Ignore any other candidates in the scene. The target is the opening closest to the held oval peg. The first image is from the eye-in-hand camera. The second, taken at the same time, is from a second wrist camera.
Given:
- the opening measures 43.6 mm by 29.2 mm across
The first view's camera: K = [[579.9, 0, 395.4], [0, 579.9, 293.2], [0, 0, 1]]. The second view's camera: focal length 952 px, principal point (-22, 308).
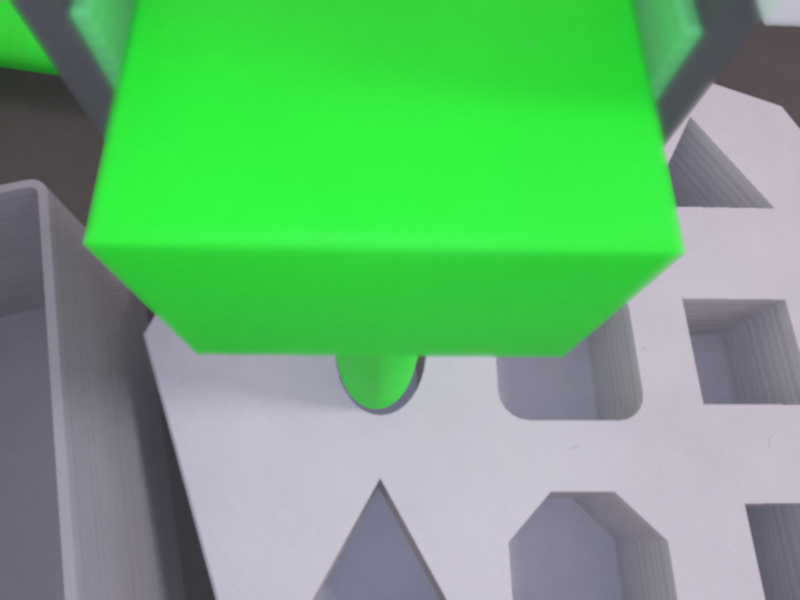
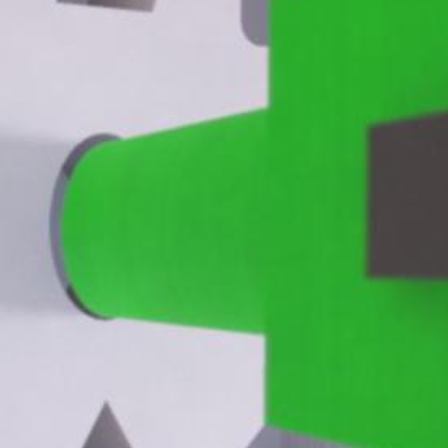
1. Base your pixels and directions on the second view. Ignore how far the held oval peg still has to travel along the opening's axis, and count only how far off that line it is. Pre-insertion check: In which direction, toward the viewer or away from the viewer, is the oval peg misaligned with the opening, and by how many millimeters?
Toward the viewer, 1.5 mm
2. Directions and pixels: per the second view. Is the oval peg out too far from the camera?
No
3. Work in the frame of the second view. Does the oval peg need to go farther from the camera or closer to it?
Farther from the camera, by 1.5 mm.
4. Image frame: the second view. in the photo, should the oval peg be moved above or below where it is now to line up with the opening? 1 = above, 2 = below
1
